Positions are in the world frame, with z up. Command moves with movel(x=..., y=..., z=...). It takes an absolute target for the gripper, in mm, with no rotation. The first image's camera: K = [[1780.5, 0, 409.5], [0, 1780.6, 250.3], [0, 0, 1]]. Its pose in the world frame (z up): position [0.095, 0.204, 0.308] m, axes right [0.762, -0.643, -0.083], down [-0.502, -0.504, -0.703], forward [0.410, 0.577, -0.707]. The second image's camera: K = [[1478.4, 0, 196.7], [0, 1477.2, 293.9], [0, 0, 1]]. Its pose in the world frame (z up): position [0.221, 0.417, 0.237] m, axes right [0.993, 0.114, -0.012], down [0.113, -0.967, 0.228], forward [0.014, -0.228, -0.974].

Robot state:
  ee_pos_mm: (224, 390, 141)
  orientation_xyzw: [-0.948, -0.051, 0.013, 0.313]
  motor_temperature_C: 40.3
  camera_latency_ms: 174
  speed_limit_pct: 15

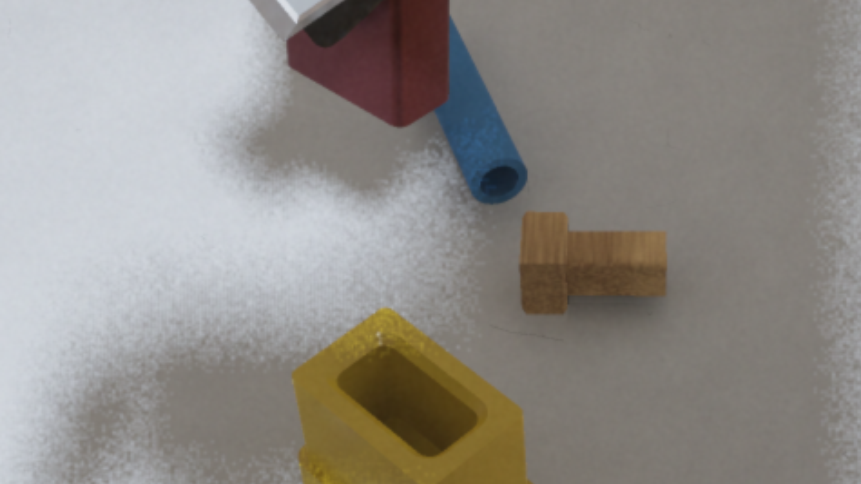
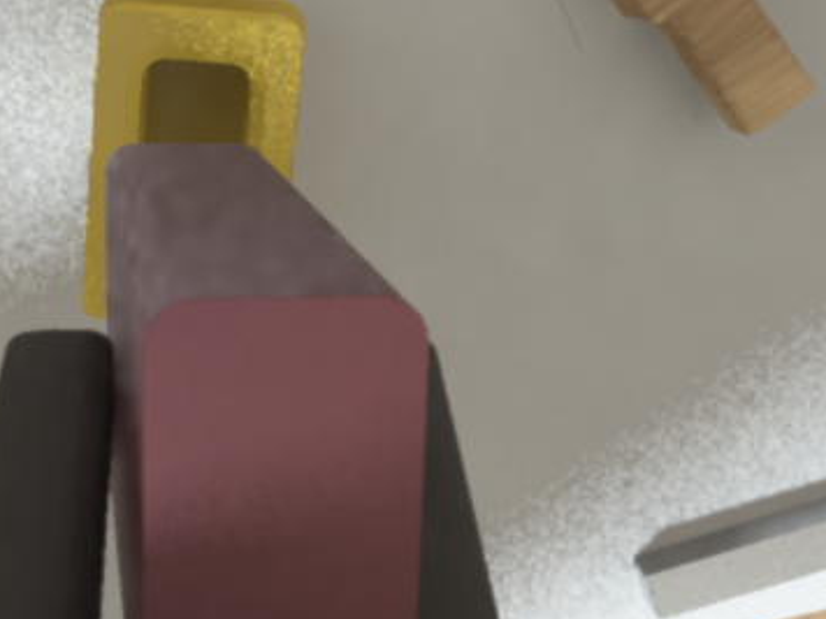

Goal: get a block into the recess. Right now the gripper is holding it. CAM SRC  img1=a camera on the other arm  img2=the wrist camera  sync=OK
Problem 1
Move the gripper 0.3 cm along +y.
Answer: movel(x=224, y=393, z=141)
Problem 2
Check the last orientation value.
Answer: [-0.948, -0.051, 0.013, 0.313]
